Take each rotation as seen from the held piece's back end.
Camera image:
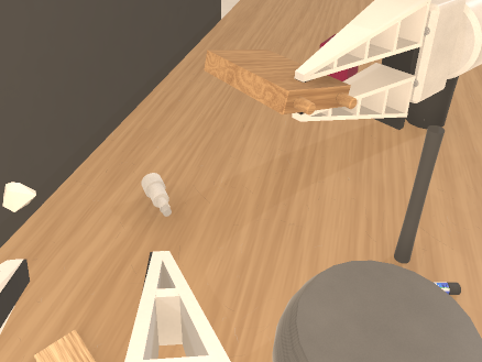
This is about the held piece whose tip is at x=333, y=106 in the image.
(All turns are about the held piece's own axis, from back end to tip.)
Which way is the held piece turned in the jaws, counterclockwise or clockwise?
counterclockwise

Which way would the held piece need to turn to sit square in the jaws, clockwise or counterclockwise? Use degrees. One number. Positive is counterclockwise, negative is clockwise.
-13
